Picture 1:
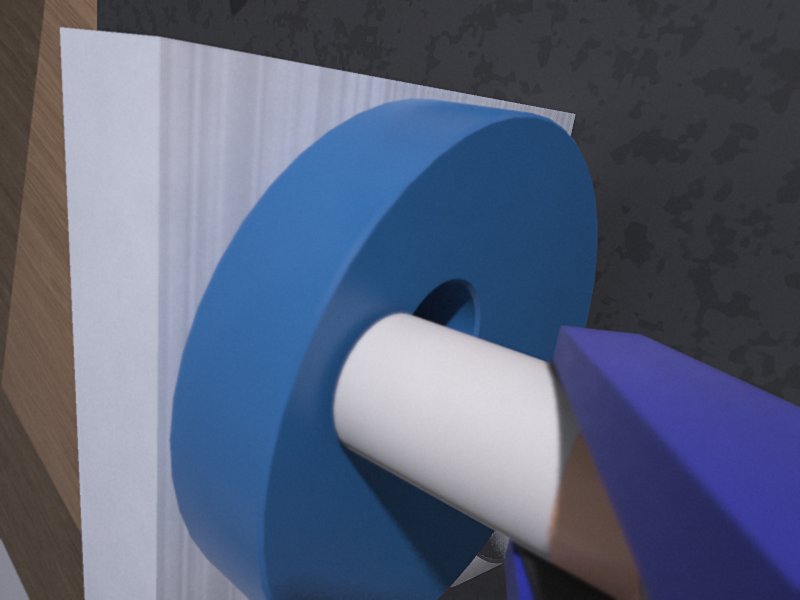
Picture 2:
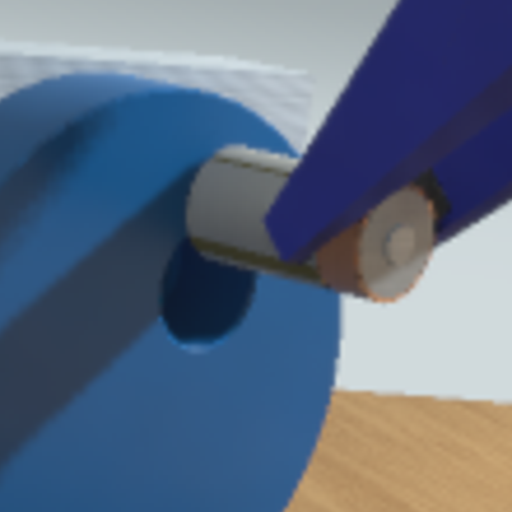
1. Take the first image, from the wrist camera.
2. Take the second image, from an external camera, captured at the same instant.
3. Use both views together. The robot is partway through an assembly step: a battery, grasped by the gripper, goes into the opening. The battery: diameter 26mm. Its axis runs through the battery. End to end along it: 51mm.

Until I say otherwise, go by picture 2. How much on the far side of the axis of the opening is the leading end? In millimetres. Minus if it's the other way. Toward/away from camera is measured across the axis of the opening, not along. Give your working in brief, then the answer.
Picture 2: leading end at [225, 203], opening at [209, 286]
Picture 1: leading end at [384, 382], opening at [439, 349]
Let g be the gap along the axis, d the offset away from picture 2's camera, and s the offset downward in picture 2
s ≈ -19.0 mm
In picture 2 it looks -1.9 mm out along the axis: 0.71 g + 0.7 d + 0.01 s = -1.9
In picture 1 it looks -6.7 mm out along the axis: 0.87 g - 0.14 d + 0.47 s = -6.7
Solving: g = 1.9 mm, d = -4.3 mm
Final answer: -4.3

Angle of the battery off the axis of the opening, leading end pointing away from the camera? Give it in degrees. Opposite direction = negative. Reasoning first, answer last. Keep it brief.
If it were straight, the battery would be seen about 45° from end-on
It's seen about 48° from end-on
Its tail end leans 48 - 45 = 3° away from the camera, so its leading end points towards the camera
Final answer: -3

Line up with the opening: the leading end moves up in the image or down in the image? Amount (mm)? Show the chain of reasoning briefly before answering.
Leading end at [225, 203], opening at [209, 286]
Gap along the axis ≈ 1.9 mm
Pushed straight in, it lands at [220, 201]
Its miss has a component of 84.6 px up in the image
Scale that way ≈ 4.46 px/mm
Offset = 84.6 / 4.46 = 19.0 mm
Final answer: Down, 19.0 mm

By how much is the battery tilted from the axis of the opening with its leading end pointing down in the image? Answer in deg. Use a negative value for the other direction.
1
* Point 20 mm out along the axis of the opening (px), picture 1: [525, 387]
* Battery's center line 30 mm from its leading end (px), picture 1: [535, 450]
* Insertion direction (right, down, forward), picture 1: [-0.77, -0.31, 0.57]
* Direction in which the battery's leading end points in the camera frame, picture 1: [-0.77, -0.26, 0.58]
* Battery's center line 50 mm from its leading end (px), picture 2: [396, 244]
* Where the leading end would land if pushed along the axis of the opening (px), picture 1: [376, 378]

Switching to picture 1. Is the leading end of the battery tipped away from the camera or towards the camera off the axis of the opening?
Away

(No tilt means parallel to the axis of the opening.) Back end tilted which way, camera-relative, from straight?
Toward the camera.
